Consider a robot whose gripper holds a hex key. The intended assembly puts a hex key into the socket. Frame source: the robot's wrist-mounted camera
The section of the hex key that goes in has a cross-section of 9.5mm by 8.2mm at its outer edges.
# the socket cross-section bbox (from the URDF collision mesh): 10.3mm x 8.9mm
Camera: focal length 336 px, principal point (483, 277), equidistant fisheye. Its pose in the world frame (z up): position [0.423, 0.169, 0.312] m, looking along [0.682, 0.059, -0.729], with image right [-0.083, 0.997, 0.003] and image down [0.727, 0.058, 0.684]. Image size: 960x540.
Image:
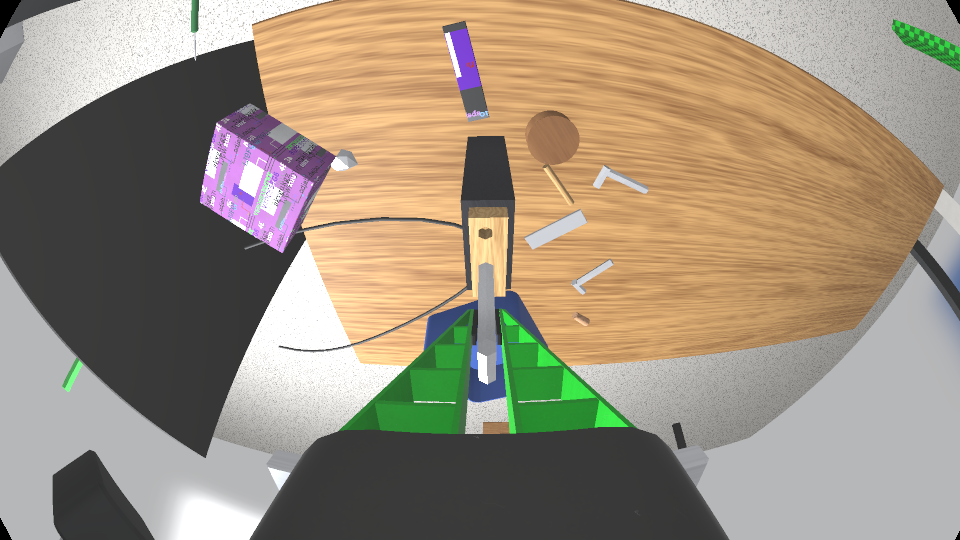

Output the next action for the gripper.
It's lined up and straight, so guide it straight in.
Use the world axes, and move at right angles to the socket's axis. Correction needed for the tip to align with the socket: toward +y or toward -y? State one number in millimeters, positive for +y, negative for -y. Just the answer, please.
0
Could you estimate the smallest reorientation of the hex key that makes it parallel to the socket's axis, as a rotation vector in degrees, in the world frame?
[0, 0, 0]
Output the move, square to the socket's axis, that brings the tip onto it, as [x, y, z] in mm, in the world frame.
[-0.1, 0.0, 0.0]
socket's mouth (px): (485, 233)
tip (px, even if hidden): (485, 267)
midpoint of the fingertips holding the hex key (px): (486, 313)
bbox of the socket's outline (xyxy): [478, 226, 492, 239]
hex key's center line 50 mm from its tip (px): (486, 340)
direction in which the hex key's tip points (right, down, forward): [0.00, -0.68, 0.73]
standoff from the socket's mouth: 33 mm
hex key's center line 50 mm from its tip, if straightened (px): (486, 340)
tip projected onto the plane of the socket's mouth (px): (485, 233)
